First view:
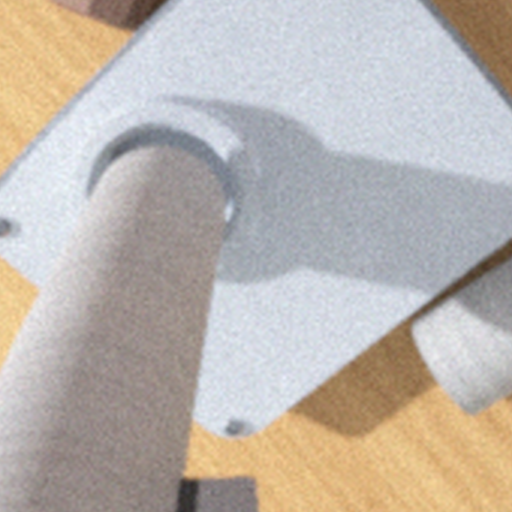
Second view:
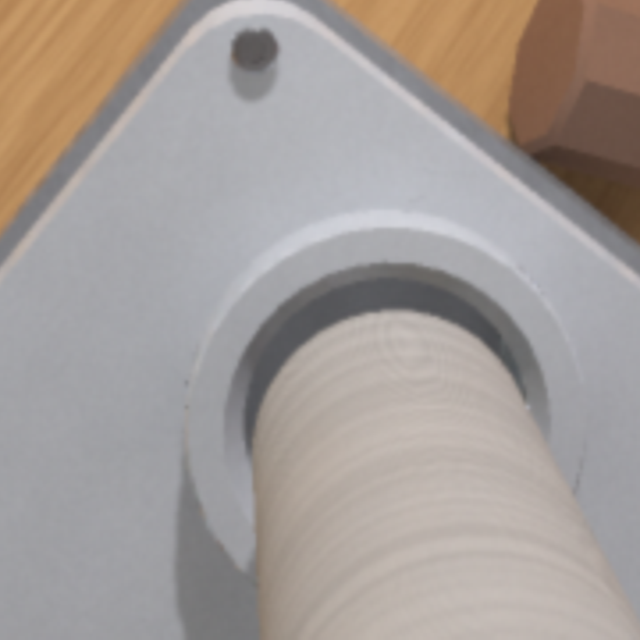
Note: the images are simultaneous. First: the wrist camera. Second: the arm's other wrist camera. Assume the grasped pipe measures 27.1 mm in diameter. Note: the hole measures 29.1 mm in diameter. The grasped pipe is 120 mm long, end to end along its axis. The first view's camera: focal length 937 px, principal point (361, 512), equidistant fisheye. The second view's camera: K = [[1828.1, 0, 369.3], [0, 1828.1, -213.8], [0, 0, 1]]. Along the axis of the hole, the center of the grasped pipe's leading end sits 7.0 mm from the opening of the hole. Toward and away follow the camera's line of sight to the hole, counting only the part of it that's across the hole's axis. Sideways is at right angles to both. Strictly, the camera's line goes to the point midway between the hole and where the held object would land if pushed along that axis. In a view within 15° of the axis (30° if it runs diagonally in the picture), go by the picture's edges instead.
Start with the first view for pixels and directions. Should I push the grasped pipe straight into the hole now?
Yes. It's lined up and straight, so guide it straight in.
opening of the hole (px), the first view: (163, 196)
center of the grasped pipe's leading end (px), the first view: (159, 209)
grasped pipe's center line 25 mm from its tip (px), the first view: (142, 258)
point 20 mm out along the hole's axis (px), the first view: (149, 232)
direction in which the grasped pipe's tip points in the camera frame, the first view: [-0.06, -0.63, 0.77]
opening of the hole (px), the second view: (388, 427)
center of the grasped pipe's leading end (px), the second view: (392, 451)
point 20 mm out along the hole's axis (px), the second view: (407, 498)
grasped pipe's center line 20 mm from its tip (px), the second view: (413, 530)
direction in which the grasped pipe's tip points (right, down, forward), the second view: [-0.08, 0.02, 1.00]
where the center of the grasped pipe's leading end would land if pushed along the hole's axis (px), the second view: (386, 428)
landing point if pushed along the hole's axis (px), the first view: (164, 197)
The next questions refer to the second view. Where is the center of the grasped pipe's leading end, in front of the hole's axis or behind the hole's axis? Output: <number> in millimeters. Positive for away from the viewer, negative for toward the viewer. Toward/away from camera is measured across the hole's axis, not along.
0.0
